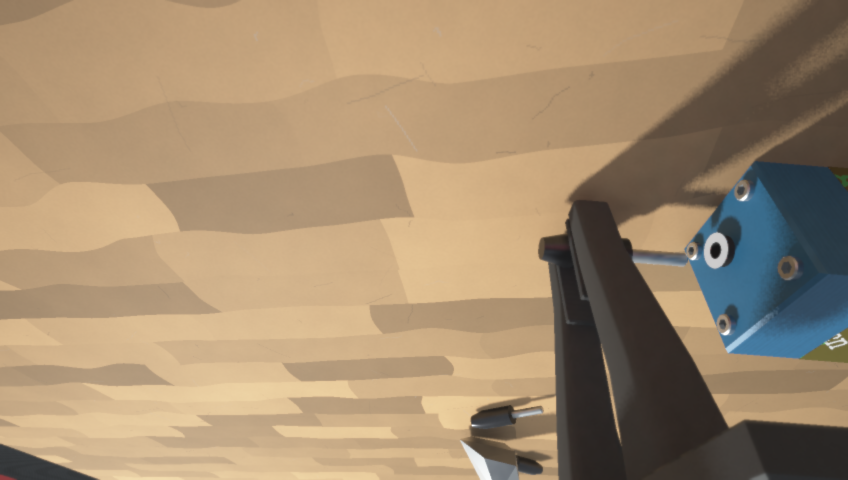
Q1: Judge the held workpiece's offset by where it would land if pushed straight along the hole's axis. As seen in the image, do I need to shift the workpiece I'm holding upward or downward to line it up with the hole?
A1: upward
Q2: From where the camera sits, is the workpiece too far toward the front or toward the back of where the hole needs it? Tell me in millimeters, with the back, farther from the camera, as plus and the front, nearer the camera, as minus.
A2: +8.0 mm
